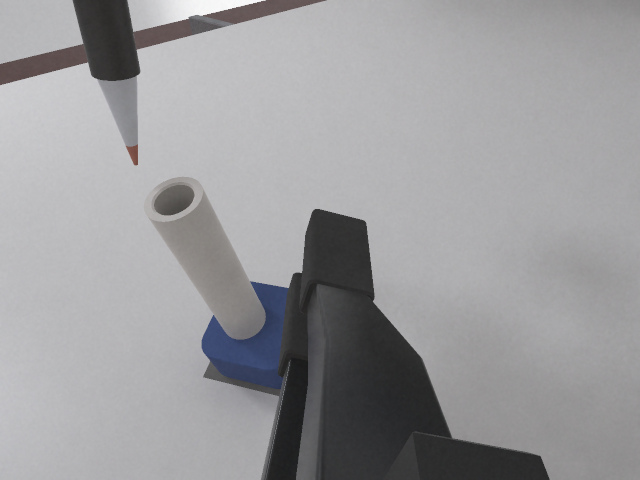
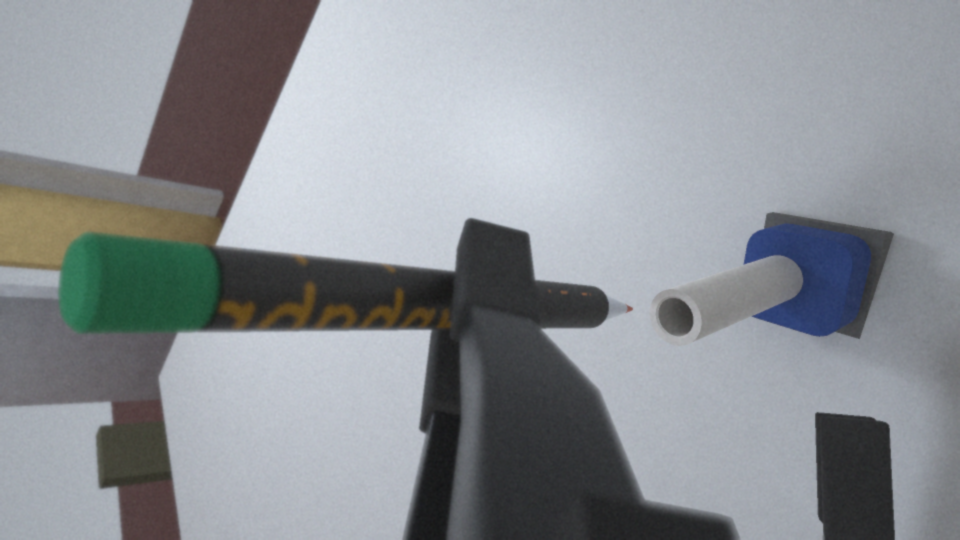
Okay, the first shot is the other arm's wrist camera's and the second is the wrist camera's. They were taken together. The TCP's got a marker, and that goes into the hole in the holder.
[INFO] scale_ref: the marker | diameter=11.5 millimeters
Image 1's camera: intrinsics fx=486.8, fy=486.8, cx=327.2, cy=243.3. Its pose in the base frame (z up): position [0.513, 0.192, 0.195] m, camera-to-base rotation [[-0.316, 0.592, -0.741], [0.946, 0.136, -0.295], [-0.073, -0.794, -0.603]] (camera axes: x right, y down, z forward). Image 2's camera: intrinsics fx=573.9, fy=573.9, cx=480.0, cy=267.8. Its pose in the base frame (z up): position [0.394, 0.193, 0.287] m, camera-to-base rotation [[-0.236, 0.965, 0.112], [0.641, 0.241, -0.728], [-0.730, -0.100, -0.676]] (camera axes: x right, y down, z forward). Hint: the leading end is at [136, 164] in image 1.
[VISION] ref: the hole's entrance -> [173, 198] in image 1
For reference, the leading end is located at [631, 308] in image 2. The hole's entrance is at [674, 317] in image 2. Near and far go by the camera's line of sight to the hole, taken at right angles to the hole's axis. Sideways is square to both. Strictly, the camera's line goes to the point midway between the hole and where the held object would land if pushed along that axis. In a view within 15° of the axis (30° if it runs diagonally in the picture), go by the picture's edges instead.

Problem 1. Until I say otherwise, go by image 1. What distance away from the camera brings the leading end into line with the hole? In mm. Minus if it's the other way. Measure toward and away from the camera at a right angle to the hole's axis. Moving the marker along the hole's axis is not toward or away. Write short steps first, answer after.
Image 1: leading end at [136, 164], hole at [173, 198]
Image 2: leading end at [631, 308], hole at [674, 317]
Let g be the gap along the axis, d the offset away from image 1's camera, and s the offset to the right in image 1
s ≈ -4.0 mm
In image 1 it looks 13.0 mm out along the axis: 0.77 g + 0.64 d + 0.01 s = 13.0
In image 2 it looks -7.0 mm across the axis (down is positive): -0.97 d - 0.23 s = -7.0
Solving: g = 10.1 mm, d = 8.2 mm
Answer: -8.2
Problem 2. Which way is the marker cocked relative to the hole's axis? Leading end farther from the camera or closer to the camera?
closer
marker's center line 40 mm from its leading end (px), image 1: [103, 12]
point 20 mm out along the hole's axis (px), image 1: [142, 145]
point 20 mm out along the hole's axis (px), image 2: [635, 332]
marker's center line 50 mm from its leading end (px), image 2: [541, 304]
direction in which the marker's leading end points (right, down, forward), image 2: [0.63, 0.08, 0.77]
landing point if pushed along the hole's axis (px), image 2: [650, 302]
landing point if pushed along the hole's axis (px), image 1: [151, 189]
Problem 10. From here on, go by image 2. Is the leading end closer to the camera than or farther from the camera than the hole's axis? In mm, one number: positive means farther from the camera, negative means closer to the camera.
6.0
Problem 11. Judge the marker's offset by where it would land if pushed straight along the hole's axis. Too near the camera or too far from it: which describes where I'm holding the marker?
Too far from it.
